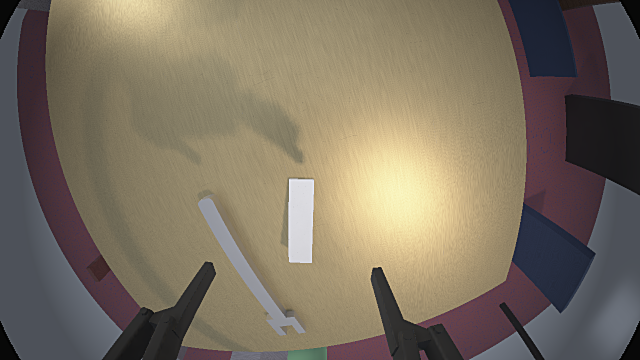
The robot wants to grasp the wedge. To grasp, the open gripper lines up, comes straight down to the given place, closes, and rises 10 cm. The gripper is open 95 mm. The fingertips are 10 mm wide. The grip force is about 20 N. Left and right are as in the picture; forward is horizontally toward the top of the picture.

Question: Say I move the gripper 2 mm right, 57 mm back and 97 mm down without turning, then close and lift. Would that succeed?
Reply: Yes.

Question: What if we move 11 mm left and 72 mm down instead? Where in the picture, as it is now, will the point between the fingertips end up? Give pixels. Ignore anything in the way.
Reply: (286, 216)

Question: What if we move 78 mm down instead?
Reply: (299, 213)

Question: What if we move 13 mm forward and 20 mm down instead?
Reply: (291, 237)

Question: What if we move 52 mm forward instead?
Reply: (282, 190)

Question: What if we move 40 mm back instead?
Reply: (294, 315)

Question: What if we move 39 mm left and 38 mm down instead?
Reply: (243, 237)

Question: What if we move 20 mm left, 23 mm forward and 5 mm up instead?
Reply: (246, 247)

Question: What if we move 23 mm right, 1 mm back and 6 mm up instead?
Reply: (329, 283)
